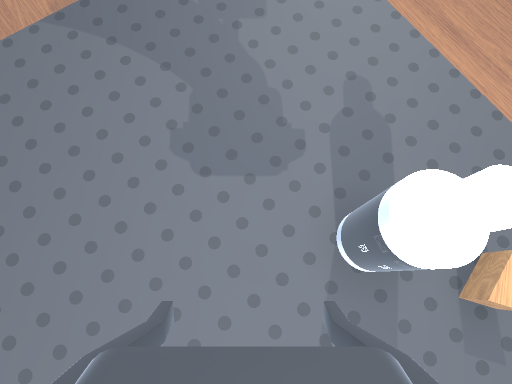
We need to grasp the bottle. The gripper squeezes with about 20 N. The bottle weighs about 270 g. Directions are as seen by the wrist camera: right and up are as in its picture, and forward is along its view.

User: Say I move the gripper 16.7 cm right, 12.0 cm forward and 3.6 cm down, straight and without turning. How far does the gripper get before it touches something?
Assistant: About 18.5 cm
